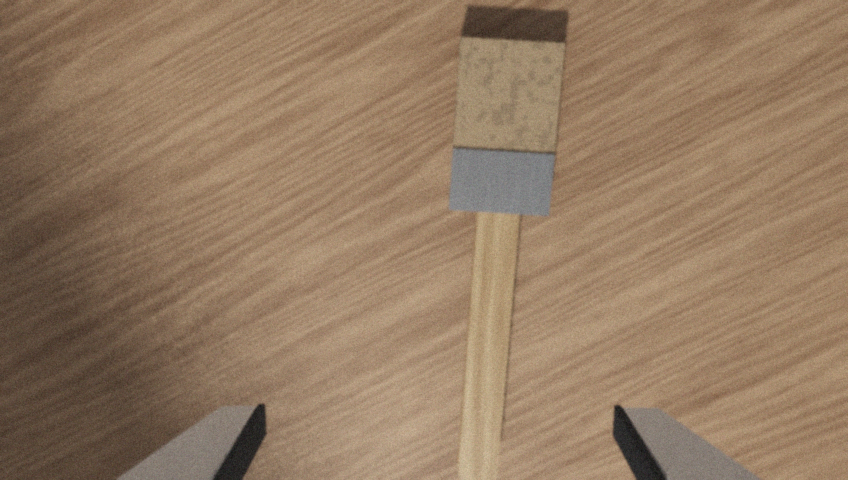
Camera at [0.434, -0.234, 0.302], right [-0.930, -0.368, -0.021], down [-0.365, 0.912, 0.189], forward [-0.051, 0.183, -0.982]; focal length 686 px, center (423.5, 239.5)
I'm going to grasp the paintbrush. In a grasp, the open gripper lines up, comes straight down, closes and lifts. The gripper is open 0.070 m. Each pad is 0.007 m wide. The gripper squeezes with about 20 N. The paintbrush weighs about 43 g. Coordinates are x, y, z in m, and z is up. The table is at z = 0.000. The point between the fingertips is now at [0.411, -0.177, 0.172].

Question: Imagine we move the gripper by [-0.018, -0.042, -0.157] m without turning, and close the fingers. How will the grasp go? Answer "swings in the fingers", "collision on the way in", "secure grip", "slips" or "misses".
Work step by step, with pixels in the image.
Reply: Open fingertips: [432, 179] and [601, 178]
Their height above the table: 0.016 m
Way in: clear.
Between the pads: nothing. They close 0.003 m short of it.
Answer: misses

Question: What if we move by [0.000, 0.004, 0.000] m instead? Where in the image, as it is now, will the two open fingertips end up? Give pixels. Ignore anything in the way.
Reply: [259, 436] and [604, 438]

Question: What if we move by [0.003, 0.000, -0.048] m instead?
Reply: [299, 336] and [558, 336]
